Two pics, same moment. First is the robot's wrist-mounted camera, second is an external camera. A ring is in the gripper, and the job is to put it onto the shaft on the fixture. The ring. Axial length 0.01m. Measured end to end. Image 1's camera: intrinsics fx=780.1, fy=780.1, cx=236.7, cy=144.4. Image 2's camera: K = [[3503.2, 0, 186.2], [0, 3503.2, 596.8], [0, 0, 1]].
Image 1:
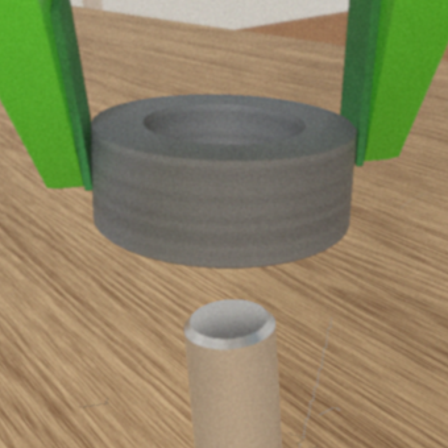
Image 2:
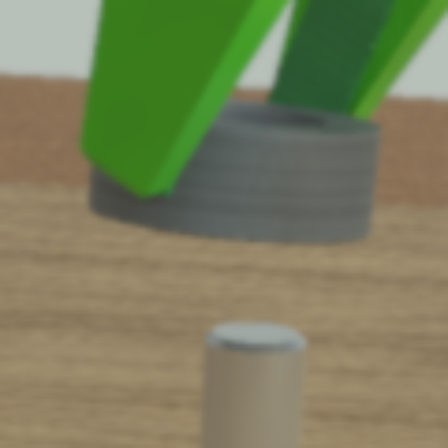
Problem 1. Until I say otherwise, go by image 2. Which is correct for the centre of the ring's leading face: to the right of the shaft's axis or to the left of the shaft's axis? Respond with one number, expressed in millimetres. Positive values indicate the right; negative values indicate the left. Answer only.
-3.2
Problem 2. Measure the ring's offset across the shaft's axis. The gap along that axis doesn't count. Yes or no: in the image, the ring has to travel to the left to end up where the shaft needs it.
No
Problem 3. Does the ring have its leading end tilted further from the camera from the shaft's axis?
No
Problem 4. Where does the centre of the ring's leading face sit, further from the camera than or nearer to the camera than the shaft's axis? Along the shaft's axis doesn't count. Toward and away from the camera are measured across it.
Further
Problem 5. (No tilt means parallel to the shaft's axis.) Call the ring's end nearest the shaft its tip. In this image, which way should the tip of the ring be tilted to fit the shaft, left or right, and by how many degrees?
Right, 2.6 degrees
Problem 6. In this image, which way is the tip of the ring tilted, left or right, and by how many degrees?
Left, 2.6 degrees
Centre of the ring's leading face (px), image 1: (221, 215)
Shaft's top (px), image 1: (229, 318)
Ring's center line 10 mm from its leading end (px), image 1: (224, 126)
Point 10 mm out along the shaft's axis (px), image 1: (222, 232)
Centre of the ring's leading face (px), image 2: (228, 221)
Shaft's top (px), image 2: (256, 332)
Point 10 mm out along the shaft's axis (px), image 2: (261, 231)
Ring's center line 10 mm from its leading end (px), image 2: (239, 117)
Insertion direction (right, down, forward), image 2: [-0.05, 0.95, 0.31]
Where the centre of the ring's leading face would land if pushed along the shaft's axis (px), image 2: (223, 325)
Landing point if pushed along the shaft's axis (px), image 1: (227, 301)
